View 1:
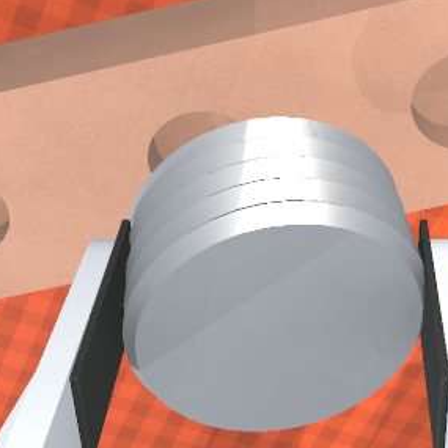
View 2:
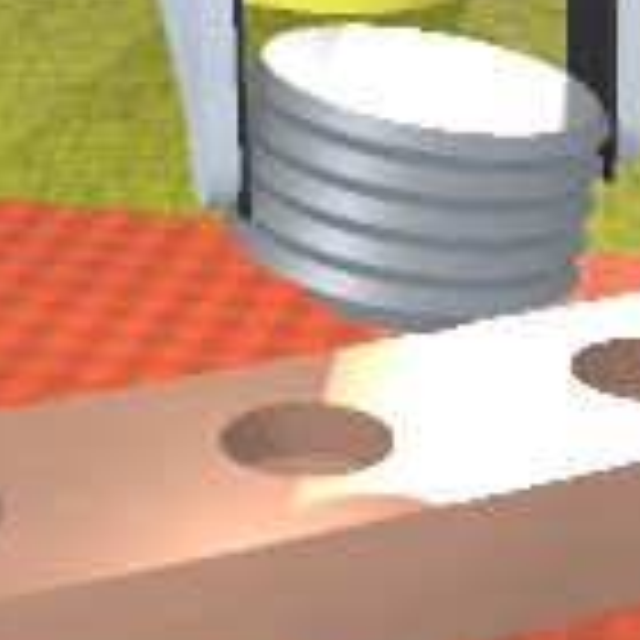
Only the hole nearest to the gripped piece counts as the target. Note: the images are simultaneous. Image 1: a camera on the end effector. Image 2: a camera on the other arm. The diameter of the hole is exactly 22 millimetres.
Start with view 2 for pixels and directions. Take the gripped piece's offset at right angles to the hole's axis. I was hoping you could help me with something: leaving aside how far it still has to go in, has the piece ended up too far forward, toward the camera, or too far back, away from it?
back
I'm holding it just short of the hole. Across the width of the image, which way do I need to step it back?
To the left.
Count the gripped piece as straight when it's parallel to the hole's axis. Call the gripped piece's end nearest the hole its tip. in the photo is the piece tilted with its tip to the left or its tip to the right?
left
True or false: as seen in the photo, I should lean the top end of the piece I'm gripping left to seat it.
True
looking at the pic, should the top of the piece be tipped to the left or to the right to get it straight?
left
